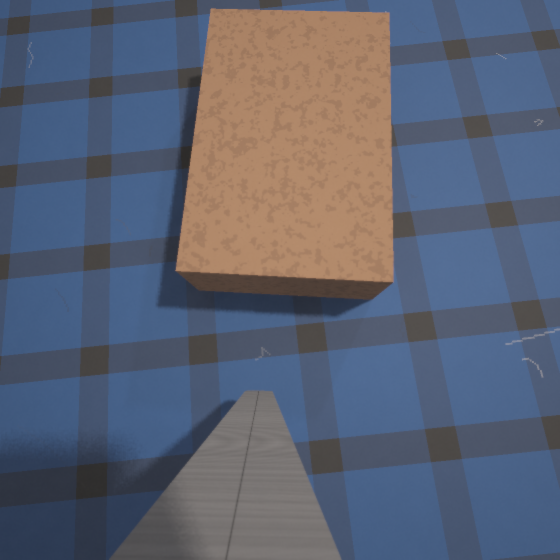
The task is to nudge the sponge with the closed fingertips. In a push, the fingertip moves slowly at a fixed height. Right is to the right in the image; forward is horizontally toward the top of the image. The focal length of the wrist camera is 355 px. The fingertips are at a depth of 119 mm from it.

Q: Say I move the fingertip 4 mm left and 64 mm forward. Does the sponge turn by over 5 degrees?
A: Yes.
